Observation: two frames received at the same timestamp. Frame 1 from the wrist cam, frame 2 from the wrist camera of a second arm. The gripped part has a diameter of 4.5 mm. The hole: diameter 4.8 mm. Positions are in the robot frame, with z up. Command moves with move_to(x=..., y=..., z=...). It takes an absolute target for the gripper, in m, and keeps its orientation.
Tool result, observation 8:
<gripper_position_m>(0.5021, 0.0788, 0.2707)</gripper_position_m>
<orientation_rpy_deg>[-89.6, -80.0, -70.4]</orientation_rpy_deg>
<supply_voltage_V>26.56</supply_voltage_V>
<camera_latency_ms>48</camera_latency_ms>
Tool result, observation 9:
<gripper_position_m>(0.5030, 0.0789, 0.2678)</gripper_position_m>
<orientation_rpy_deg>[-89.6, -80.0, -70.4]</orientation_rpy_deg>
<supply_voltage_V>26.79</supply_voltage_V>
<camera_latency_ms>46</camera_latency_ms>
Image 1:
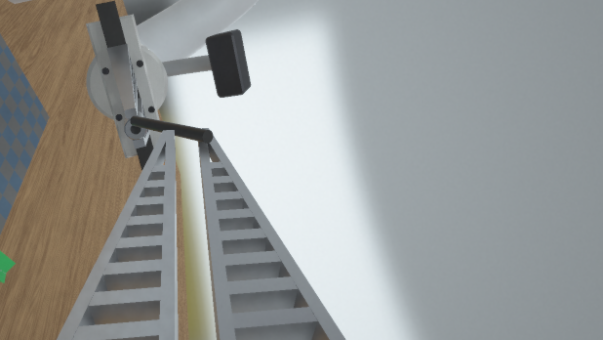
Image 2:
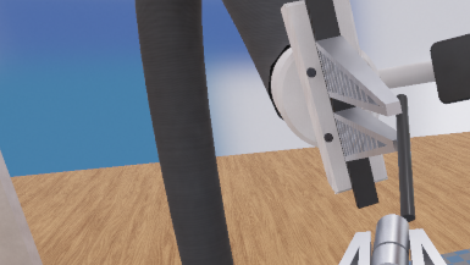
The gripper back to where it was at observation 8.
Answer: move_to(x=0.5021, y=0.0788, z=0.2707)
